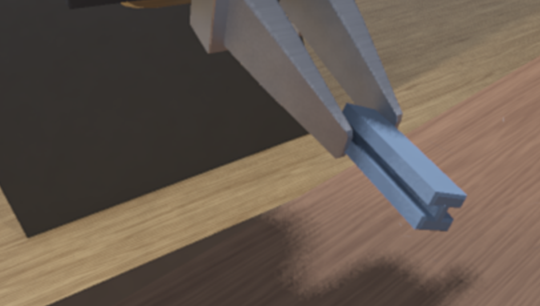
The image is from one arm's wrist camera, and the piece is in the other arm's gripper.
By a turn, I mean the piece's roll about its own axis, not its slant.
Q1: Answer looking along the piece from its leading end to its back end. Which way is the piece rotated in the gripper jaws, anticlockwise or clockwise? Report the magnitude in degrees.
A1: 27 degrees clockwise
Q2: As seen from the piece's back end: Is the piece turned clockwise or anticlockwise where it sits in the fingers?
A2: Anticlockwise
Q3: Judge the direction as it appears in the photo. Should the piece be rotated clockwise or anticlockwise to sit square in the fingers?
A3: Anticlockwise
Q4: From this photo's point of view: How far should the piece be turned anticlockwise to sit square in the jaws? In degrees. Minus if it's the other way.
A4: 27
